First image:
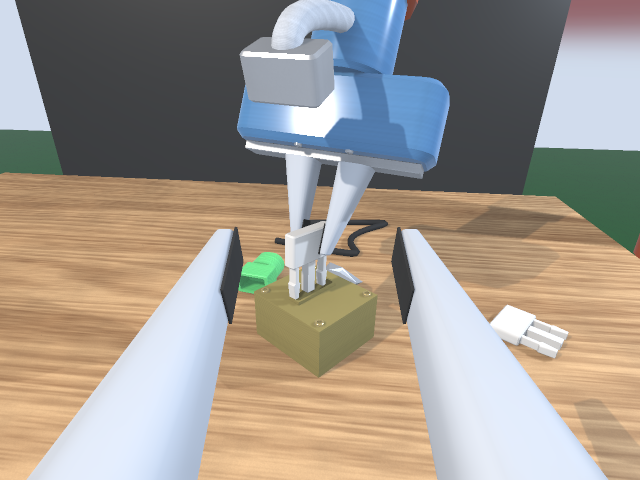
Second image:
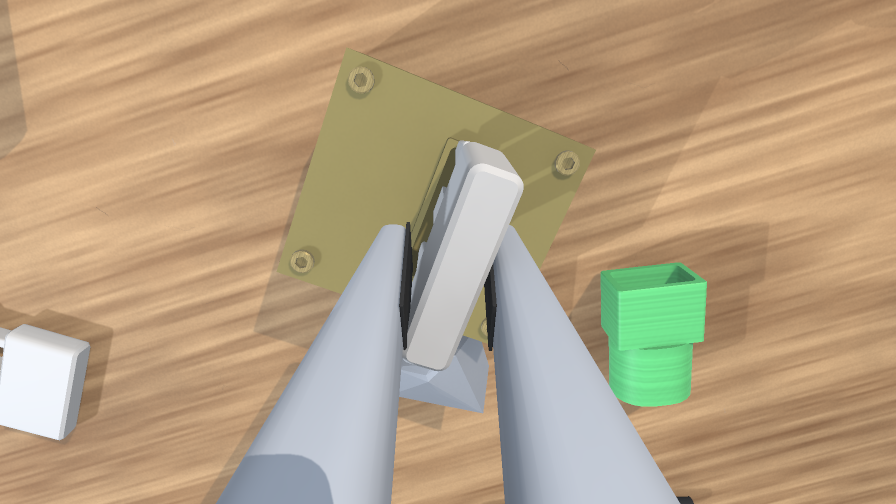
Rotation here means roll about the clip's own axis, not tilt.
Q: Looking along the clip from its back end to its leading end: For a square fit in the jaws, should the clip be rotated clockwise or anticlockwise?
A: Anticlockwise
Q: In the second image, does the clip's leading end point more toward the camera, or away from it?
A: Away
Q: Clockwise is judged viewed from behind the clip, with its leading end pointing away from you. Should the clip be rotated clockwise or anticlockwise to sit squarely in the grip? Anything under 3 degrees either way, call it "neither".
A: Anticlockwise
